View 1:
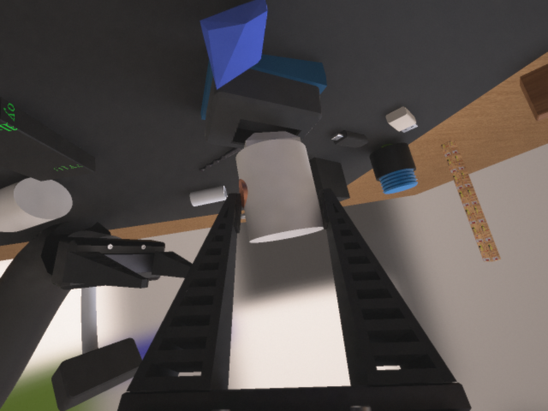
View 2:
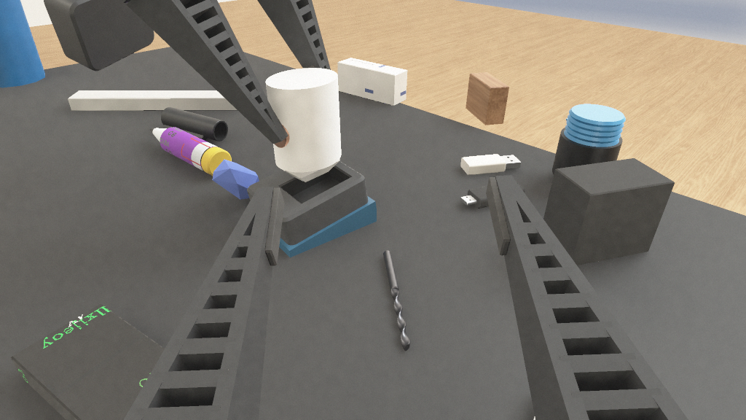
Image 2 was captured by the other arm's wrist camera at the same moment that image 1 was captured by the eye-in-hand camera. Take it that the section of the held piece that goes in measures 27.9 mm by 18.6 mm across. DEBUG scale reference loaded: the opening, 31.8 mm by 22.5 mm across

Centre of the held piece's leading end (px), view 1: (267, 137)
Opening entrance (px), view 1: (264, 136)
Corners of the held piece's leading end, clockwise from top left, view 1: (254, 132), (285, 131), (280, 141), (251, 143)
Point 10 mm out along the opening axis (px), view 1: (265, 153)
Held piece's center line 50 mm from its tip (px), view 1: (286, 228)
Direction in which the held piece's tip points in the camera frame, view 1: [-0.18, -0.96, 0.23]
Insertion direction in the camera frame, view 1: [-0.04, -0.96, 0.27]
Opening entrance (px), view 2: (315, 181)
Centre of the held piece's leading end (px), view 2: (310, 173)
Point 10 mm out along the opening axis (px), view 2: (311, 165)
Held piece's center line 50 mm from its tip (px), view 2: (302, 84)
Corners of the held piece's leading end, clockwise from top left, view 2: (292, 175), (315, 165), (328, 171), (305, 182)
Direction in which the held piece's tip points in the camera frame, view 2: [0.01, 0.85, 0.53]
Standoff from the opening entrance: 2.8 mm
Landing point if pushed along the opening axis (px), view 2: (311, 178)
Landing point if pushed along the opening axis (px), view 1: (267, 132)

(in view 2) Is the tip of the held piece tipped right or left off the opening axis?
Left

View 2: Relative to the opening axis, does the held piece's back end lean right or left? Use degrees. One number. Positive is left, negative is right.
-7.6

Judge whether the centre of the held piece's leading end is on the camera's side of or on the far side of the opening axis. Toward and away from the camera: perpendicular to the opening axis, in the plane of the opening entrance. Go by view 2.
Far side

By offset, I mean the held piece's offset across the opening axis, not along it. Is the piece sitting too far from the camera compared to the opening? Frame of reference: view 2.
Yes

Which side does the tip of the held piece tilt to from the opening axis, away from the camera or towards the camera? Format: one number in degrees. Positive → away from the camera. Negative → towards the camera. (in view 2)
-4.4

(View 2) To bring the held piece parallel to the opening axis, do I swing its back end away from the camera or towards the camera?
Towards

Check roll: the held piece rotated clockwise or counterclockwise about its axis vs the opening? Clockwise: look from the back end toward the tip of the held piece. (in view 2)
Counterclockwise

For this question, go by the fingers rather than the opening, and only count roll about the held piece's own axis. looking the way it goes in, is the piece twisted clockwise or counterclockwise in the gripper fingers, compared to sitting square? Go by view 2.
clockwise
